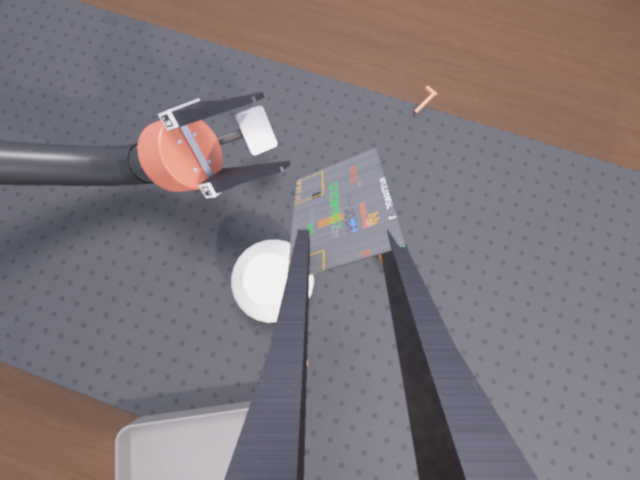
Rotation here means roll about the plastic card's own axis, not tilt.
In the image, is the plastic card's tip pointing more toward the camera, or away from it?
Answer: away
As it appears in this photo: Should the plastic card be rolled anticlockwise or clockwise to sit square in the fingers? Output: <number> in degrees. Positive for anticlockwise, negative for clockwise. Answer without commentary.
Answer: -25
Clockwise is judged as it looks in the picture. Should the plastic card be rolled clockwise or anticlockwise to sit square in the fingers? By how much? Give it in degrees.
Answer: clockwise, 25°
